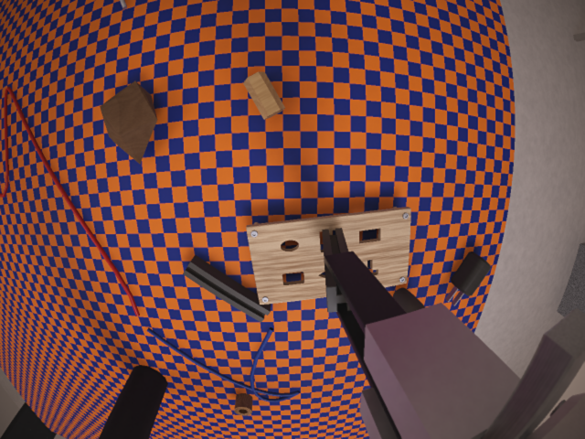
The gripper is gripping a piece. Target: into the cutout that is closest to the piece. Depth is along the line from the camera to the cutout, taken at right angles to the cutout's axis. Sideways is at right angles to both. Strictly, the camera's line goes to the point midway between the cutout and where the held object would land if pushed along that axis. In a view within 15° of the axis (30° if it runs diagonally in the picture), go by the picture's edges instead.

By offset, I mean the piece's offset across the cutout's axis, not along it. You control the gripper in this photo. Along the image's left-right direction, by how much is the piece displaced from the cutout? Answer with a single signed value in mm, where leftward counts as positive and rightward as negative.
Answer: -2.2 mm

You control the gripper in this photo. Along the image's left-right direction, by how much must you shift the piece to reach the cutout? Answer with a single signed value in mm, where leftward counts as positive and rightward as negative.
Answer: +2.2 mm

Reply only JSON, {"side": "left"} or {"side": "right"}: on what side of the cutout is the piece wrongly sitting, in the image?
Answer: {"side": "right"}

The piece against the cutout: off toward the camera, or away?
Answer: toward the camera

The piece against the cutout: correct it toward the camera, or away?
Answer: away

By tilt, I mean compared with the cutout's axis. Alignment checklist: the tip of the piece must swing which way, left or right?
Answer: left
